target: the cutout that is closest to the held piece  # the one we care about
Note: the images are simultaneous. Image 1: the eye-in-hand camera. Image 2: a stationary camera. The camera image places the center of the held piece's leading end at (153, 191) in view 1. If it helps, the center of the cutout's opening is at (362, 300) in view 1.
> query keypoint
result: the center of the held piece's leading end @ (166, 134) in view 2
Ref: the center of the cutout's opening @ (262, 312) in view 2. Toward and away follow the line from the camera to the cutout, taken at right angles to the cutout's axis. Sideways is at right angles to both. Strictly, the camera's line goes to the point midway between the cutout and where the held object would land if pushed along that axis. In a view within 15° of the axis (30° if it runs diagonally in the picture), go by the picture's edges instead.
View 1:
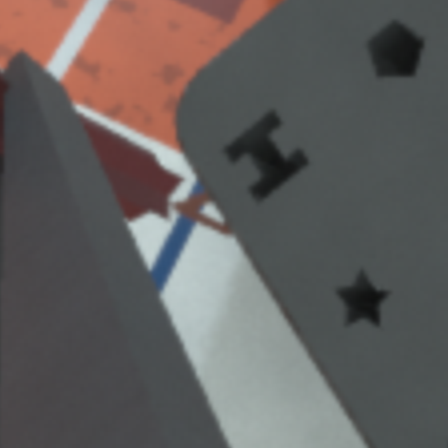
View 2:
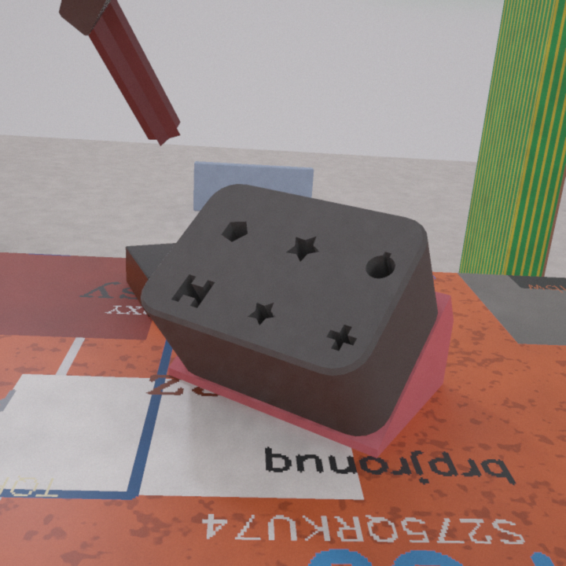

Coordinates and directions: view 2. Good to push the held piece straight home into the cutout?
Not yet. Tilt the held piece's rear end 2 deg right and 3 deg toward the camera, pivoting on its leading end. Shift the held piece 2.3 mm right and 3.5 mm toward the camera. Then push it straight in.
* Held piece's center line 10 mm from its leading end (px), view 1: (115, 172)
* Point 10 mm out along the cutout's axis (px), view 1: (340, 291)
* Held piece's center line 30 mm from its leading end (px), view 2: (105, 23)
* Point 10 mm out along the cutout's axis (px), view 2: (253, 294)
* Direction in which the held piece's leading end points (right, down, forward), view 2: [0.31, 0.62, 0.72]
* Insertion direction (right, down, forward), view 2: [0.25, 0.61, 0.75]
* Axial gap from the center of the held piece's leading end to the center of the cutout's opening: 72.8 mm
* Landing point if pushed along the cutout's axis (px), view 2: (252, 308)
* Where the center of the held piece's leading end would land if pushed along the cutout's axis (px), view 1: (349, 276)
